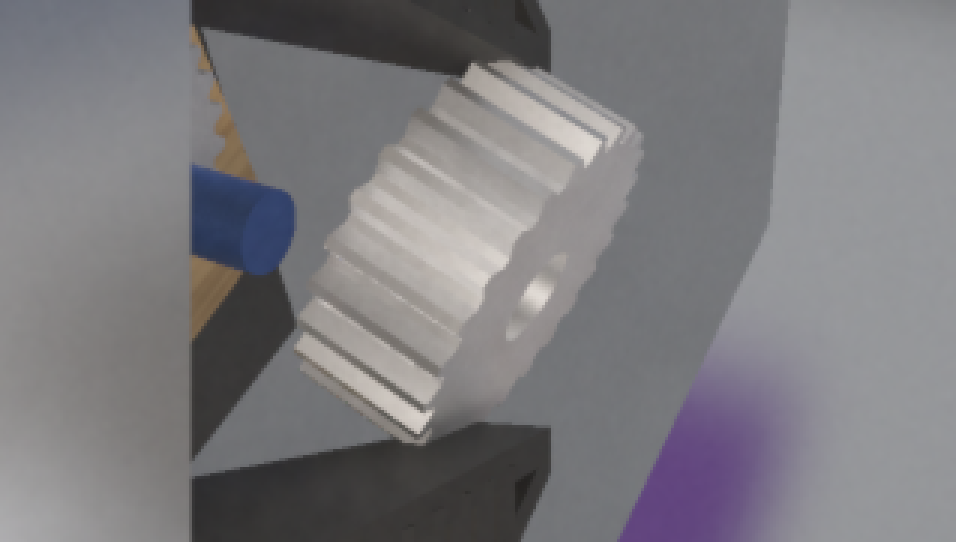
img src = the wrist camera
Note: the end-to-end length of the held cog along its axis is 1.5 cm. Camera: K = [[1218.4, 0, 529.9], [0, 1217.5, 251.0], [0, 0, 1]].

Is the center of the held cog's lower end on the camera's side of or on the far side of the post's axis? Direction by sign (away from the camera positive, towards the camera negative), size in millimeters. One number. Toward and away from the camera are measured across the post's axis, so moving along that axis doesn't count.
2

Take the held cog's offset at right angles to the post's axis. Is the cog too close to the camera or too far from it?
Too far

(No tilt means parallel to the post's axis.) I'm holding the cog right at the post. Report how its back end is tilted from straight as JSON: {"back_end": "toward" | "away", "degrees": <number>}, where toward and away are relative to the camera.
{"back_end": "away", "degrees": 7}

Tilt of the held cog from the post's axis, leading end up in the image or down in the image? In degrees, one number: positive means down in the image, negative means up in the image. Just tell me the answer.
-16

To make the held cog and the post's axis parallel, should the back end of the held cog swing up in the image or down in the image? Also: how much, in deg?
up, 16°
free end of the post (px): (269, 232)
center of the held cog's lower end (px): (420, 220)
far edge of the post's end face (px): (292, 238)
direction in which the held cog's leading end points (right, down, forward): [-0.82, -0.52, 0.24]
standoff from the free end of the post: 15 mm
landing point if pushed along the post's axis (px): (295, 184)
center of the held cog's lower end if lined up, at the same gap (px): (395, 271)
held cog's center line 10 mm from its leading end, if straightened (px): (507, 245)
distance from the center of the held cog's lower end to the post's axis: 6 mm
